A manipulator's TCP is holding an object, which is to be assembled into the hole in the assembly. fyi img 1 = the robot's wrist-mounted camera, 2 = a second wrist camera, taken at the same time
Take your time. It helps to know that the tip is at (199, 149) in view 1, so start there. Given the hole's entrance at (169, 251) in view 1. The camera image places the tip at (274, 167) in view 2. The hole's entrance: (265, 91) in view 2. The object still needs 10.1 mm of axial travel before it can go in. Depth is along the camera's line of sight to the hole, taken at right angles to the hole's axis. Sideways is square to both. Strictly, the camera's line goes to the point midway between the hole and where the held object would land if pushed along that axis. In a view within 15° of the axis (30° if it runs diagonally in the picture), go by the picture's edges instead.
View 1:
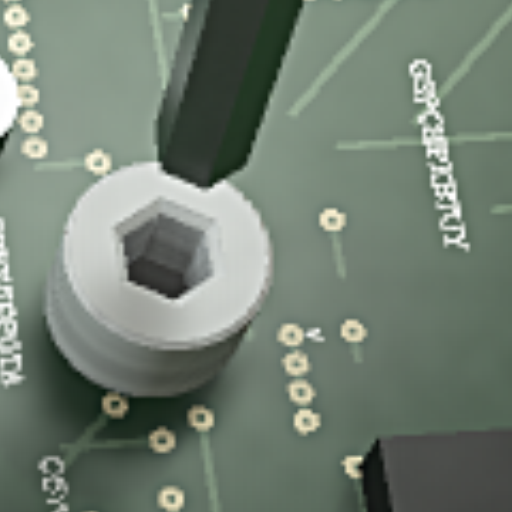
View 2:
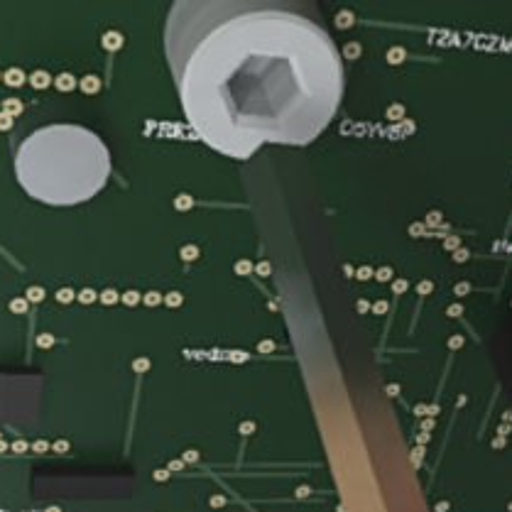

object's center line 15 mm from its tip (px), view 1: (241, 17)
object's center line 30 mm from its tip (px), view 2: (374, 471)
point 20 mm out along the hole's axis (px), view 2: (328, 251)
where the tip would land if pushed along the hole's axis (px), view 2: (244, 90)
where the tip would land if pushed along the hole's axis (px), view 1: (164, 227)
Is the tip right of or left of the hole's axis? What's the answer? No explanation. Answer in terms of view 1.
left
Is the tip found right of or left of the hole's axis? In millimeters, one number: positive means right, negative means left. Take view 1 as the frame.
-0.9
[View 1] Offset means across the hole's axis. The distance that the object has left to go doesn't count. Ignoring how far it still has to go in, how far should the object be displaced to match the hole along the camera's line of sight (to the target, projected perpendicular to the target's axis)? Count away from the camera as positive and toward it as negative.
-1.4 mm
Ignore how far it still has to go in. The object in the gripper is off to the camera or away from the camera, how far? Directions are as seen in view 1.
Away from the camera, 1.4 mm.
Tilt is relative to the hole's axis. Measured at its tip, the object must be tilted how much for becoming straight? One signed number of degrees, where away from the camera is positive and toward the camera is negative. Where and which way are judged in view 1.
-1.7°
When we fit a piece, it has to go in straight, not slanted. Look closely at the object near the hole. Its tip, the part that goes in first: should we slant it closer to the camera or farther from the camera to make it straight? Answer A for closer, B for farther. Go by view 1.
A
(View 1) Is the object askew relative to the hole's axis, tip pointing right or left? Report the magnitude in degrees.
right, 3.2°
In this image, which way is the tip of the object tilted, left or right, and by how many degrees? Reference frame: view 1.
Right, 3.2 degrees
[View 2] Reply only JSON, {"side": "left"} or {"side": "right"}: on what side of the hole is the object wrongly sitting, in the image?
{"side": "left"}
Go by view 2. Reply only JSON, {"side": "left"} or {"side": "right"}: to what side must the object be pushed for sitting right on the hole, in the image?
{"side": "right"}
